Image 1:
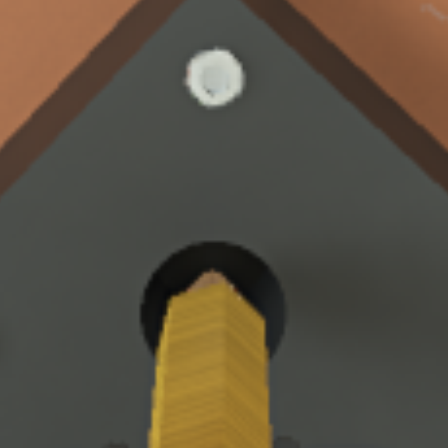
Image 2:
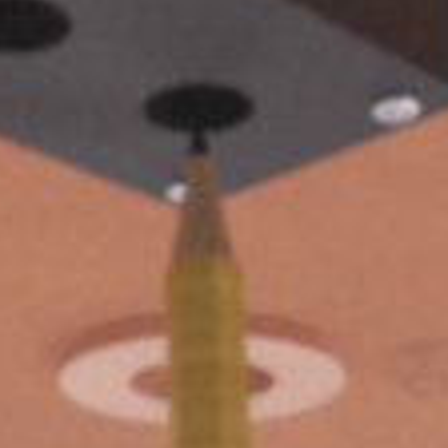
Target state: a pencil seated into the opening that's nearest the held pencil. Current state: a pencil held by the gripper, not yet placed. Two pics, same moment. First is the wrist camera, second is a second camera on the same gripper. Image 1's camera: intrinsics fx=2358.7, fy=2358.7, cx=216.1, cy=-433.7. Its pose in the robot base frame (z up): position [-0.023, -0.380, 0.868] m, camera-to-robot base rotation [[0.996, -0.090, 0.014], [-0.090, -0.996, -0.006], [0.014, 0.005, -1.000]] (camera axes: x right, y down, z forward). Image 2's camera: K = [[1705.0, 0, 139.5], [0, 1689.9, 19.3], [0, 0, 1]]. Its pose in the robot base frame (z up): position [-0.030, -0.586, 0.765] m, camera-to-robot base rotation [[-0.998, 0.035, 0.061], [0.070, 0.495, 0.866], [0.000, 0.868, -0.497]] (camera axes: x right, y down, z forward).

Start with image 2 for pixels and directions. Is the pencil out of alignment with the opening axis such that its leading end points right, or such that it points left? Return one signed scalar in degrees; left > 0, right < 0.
1

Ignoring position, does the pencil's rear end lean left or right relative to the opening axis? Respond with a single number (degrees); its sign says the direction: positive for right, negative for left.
1

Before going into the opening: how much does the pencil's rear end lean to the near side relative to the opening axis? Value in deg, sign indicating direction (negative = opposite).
-1

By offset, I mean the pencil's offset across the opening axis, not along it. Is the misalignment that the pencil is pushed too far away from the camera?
Yes

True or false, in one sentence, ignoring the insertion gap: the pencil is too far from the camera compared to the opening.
True, it is too far from the camera.
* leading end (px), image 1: (212, 272)
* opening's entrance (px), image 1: (213, 314)
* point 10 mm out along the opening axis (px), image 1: (215, 359)
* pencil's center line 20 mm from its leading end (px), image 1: (210, 358)
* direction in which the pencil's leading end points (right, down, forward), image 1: [0.00, 0.01, 1.00]
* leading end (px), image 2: (197, 125)
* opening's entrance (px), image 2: (198, 109)
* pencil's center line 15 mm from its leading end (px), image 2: (203, 267)
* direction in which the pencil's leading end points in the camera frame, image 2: [-0.02, -0.88, 0.48]
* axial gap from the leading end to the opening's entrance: 0.000 m
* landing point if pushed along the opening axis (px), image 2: (197, 123)
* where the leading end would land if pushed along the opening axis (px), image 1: (212, 271)

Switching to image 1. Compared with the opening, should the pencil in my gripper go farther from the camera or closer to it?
It should go farther from the camera.

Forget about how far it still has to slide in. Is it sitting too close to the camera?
Yes
